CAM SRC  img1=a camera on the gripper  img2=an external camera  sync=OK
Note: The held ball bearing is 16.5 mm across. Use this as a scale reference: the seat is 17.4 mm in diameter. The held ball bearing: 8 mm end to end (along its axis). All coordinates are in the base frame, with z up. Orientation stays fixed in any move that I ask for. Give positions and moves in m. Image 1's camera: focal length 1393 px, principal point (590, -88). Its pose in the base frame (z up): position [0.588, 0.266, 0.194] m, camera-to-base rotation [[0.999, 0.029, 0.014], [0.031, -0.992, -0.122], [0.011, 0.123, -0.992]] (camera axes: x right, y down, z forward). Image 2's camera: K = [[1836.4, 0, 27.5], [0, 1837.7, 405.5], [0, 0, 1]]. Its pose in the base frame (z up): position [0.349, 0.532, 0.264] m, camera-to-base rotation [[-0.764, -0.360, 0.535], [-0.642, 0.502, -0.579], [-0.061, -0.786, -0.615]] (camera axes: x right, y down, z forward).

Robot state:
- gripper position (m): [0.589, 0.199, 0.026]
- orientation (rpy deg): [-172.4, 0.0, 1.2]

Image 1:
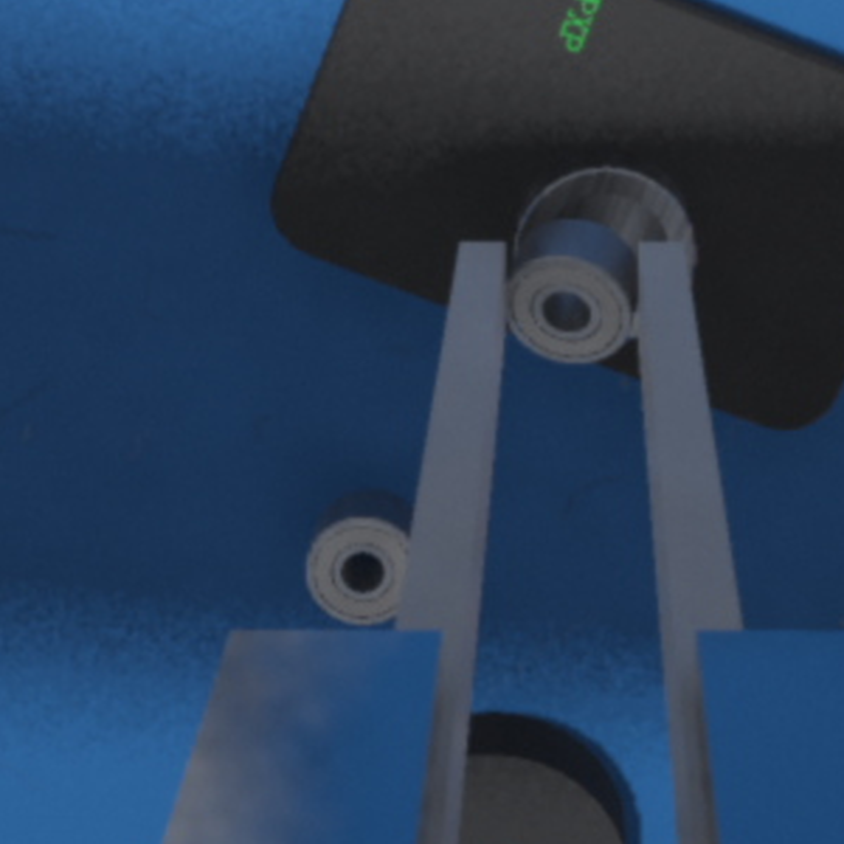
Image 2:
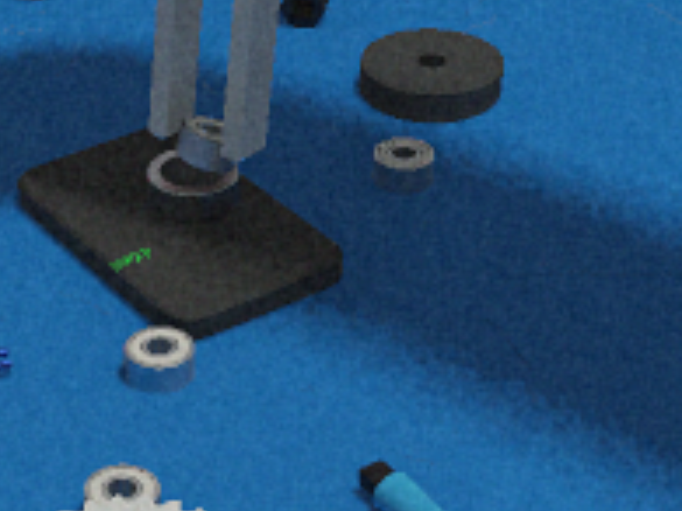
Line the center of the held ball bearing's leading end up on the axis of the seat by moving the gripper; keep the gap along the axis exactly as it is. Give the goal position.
[0.593, 0.199, 0.026]
